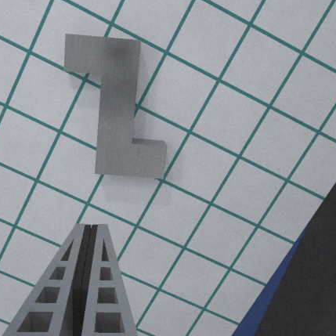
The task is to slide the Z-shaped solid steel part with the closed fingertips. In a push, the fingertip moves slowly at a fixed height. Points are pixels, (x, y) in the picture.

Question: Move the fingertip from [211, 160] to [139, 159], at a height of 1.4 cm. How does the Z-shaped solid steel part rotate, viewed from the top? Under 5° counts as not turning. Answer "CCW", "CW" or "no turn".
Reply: CW
